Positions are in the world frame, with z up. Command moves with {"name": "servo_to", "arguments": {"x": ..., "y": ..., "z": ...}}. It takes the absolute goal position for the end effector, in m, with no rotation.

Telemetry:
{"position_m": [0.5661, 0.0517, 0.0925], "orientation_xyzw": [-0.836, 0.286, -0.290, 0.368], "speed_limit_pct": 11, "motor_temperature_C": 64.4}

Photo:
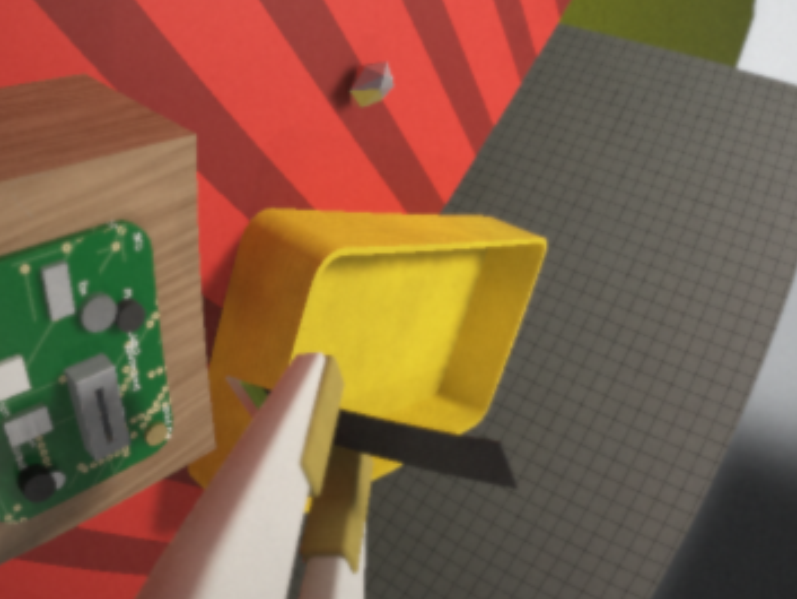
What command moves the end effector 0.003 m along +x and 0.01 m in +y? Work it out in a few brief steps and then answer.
Now at [0.5661, 0.0517, 0.0925]
Move by [0.0030, 0.0100, 0.0000]
x: 0.5661 + 0.0030 = 0.5691
y: 0.0517 + 0.0100 = 0.0617
z: 0.0925 + 0.0000 = 0.0925
Answer: {"name": "servo_to", "arguments": {"x": 0.5691, "y": 0.0617, "z": 0.0925}}
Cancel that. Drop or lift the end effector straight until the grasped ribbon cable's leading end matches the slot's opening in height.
{"name": "servo_to", "arguments": {"x": 0.5661, "y": 0.0517, "z": 0.0789}}
